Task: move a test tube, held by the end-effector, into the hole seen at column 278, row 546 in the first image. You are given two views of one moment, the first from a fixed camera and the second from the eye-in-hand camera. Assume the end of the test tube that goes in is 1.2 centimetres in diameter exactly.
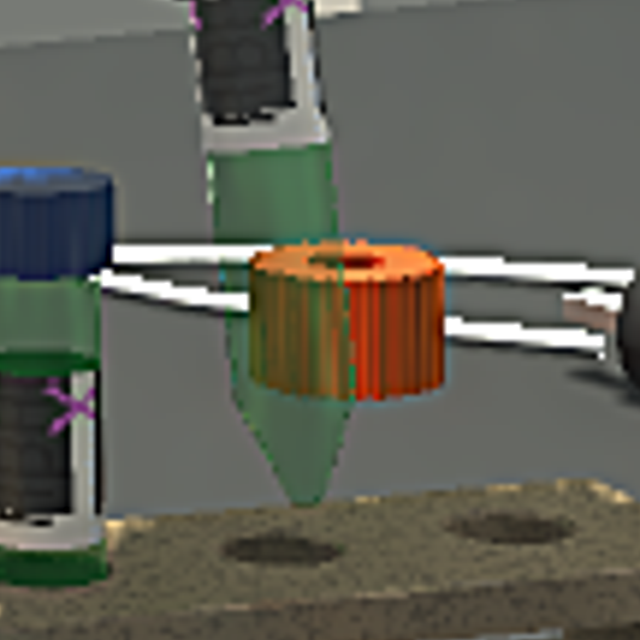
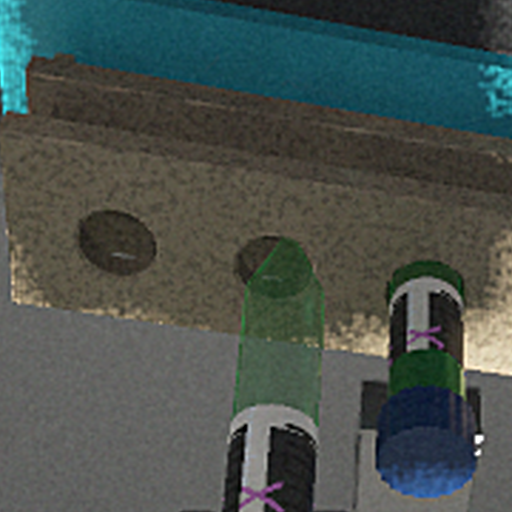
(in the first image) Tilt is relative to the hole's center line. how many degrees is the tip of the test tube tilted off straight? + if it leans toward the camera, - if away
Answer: +8.4°
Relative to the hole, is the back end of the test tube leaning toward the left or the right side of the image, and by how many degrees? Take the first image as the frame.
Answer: Toward the left side, 6.1 degrees
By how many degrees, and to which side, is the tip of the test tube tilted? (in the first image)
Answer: 6.1° to the right
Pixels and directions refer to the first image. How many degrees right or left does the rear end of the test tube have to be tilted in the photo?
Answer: 6.1° right.
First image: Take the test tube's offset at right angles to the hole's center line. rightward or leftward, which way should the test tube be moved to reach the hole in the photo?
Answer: leftward
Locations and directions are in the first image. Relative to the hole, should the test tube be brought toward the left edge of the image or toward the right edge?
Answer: It should be brought toward the left edge.
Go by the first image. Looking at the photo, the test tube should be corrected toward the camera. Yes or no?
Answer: No
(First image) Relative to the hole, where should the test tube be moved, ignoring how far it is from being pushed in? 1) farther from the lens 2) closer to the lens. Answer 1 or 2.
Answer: 1
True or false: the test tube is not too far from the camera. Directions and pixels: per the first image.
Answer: True
